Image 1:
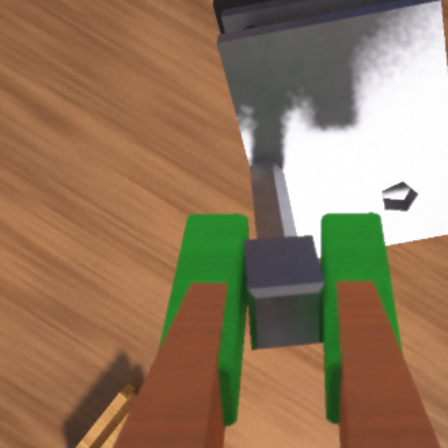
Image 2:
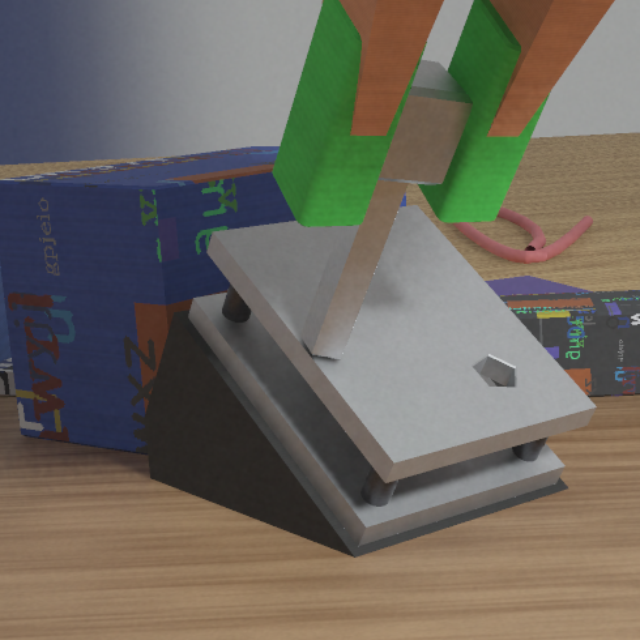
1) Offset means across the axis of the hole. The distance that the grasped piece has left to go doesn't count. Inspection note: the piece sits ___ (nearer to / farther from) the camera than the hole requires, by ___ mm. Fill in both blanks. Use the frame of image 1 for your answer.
Nearer to, 11.8 mm
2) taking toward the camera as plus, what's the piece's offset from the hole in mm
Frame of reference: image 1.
+11.8 mm
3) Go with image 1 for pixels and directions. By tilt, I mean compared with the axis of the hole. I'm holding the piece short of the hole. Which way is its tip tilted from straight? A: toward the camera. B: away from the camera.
B
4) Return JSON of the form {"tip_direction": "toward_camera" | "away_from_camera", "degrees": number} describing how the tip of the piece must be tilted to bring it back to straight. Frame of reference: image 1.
{"tip_direction": "toward_camera", "degrees": 5}
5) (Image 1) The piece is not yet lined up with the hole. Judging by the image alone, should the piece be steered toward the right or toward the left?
Toward the right
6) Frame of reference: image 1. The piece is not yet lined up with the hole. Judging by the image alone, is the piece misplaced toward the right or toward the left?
Toward the left
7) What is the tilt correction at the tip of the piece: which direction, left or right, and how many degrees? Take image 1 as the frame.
Right, 5°
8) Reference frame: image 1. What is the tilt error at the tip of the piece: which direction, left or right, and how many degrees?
Left, 5°
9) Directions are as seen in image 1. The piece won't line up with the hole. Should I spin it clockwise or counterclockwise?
Spin it 10° counterclockwise.
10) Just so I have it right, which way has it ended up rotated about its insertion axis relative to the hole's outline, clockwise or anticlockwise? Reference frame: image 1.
Clockwise
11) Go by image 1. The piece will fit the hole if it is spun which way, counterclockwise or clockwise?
counterclockwise
